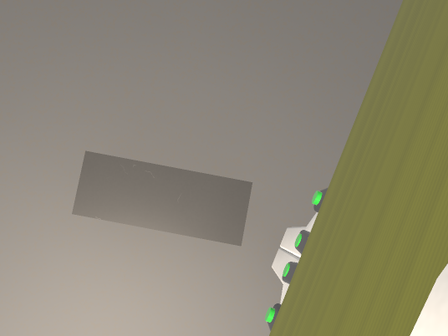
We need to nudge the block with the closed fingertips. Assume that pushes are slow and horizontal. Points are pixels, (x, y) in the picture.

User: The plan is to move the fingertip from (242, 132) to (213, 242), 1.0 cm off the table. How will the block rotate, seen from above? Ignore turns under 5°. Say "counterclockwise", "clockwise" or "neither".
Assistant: clockwise
